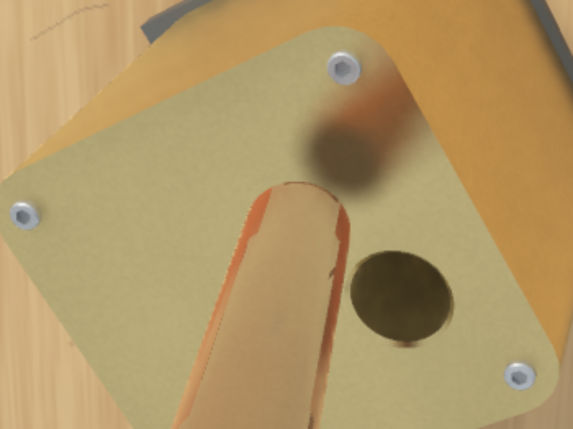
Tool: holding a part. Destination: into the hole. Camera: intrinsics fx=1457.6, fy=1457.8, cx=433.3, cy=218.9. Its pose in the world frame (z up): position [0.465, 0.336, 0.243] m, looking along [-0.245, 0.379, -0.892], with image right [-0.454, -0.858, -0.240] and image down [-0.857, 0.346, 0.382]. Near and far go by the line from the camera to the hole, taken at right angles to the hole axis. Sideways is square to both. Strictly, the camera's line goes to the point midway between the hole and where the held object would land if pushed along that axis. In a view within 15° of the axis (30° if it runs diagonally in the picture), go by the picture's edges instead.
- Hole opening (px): (398,300)
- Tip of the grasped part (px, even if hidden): (298,228)
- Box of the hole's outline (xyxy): [349, 254, 449, 344]
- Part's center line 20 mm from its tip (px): (280,299)
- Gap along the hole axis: 9.0 mm
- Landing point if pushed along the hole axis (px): (320,194)
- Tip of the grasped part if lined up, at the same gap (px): (381,337)
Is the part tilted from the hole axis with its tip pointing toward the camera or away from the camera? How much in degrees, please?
Away, 11°
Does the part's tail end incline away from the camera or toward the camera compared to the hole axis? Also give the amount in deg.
Toward, 11°
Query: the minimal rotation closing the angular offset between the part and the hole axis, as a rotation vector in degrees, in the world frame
[-13, 0, -1]
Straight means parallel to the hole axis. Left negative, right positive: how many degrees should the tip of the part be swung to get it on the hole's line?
7°
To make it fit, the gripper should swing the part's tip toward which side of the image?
Right
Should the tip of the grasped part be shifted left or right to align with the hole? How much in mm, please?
Right, 14.6 mm
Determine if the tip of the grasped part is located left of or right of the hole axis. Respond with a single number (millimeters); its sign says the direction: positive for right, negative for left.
-14.6
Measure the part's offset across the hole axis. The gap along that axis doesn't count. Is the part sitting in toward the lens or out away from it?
in
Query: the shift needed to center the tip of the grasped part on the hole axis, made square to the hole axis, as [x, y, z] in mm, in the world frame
[-16.5, -1.9, -1.3]
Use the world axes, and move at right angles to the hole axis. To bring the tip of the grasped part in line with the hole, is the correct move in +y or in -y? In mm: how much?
-y, 1.9 mm
